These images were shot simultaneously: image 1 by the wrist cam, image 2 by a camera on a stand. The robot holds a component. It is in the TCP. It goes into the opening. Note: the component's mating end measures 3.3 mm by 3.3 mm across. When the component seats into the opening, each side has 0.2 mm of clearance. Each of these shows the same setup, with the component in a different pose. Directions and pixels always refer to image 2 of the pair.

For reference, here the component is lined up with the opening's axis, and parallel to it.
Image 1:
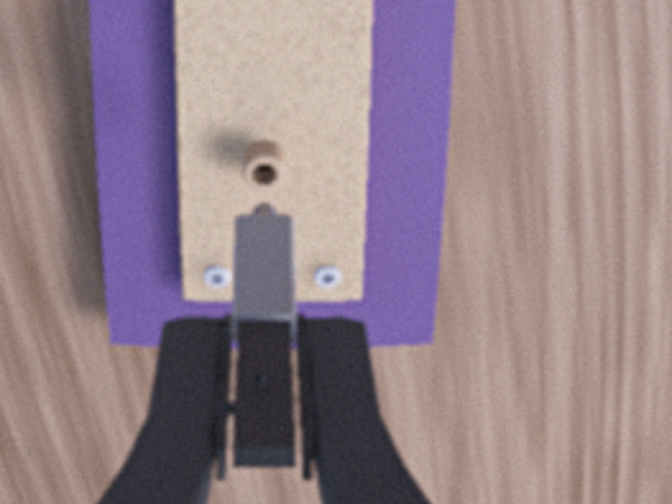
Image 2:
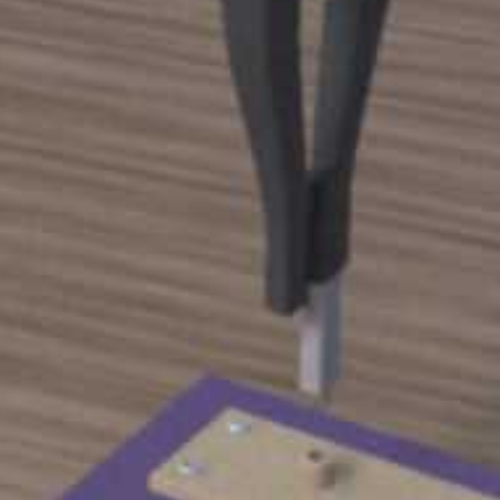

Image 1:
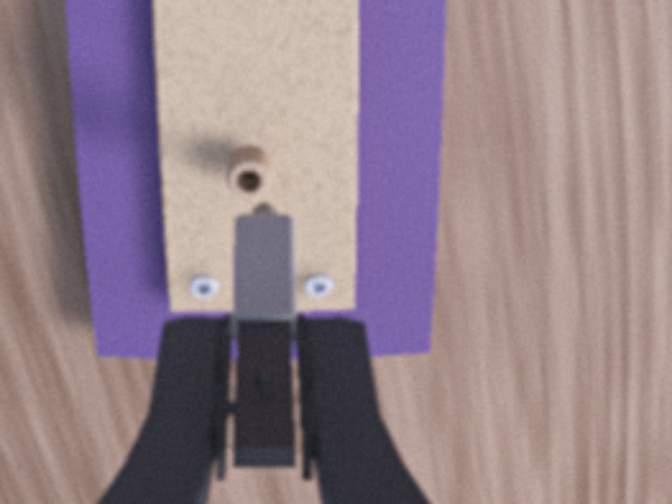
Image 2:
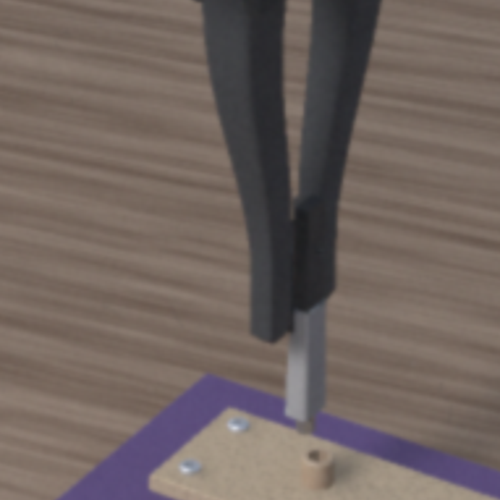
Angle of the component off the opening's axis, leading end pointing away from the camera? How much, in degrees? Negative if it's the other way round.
0
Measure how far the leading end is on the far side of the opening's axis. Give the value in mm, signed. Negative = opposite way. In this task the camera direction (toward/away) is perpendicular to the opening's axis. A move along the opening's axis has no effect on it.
-1
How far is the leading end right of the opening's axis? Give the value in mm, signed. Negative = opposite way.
-2
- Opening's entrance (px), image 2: [318, 455]
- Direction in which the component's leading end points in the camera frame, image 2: [0.09, 0.87, 0.49]

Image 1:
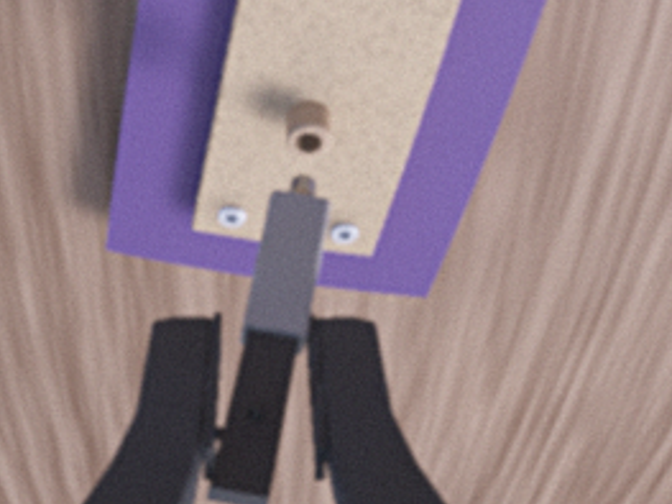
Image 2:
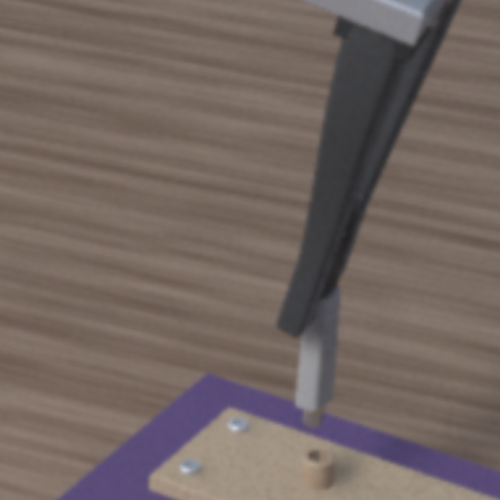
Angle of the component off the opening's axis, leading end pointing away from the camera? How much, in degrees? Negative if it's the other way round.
-6
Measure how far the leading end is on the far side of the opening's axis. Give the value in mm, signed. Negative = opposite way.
1
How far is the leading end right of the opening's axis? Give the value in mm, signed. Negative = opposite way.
-1
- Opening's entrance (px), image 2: [318, 455]
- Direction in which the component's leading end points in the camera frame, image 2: [0.02, 0.91, 0.42]

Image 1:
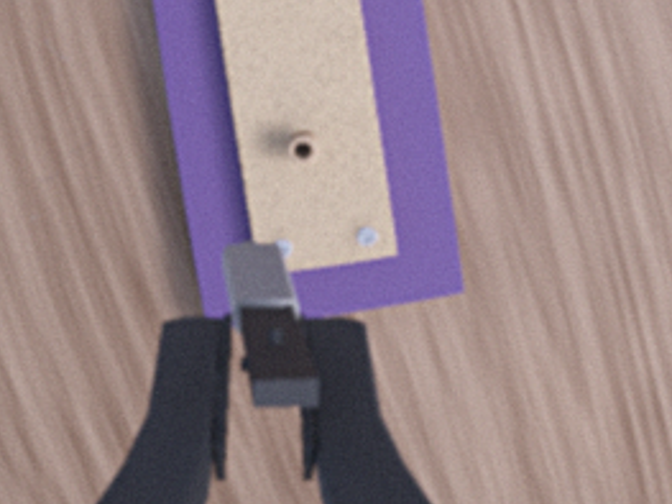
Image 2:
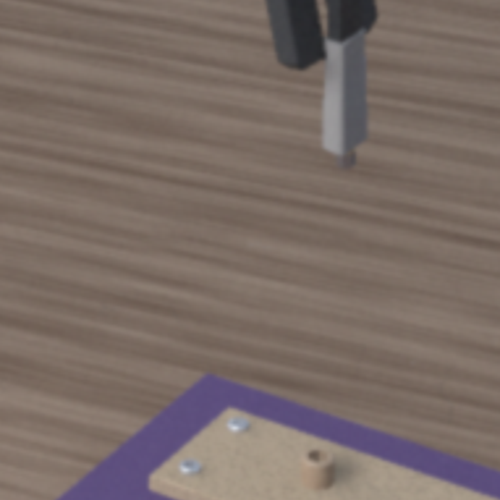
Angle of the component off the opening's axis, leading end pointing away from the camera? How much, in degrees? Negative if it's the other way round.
7
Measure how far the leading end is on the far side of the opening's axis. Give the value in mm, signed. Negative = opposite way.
7
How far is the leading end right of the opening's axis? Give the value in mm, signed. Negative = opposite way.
4
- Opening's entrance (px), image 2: [318, 455]
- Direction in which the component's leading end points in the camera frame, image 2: [0.14, 0.80, 0.58]

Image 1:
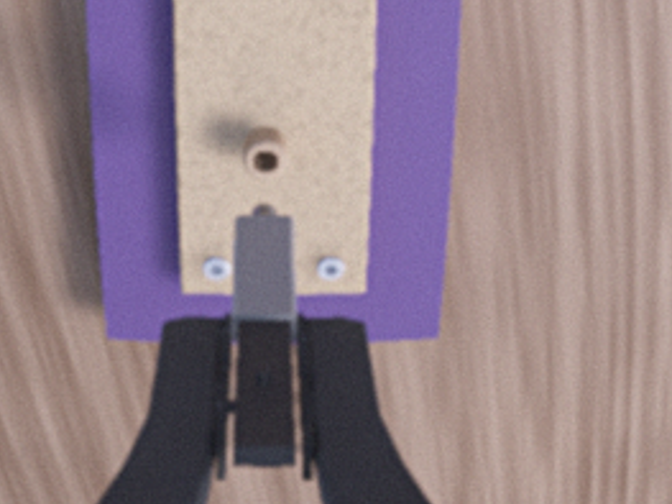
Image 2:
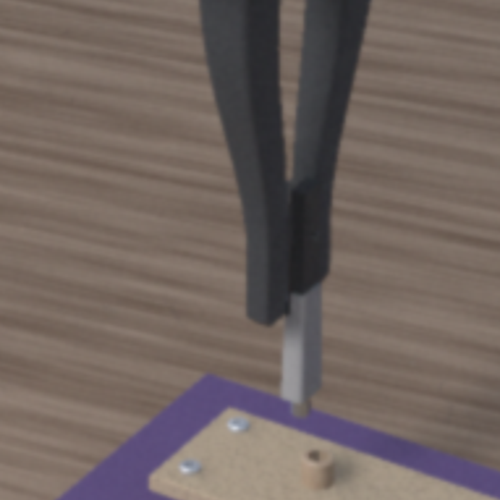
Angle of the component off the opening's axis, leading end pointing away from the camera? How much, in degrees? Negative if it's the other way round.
0
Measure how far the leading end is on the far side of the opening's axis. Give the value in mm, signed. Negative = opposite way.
2
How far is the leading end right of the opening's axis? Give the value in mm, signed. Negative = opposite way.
-3
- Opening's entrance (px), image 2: [318, 455]
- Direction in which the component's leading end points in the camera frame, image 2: [0.09, 0.86, 0.50]
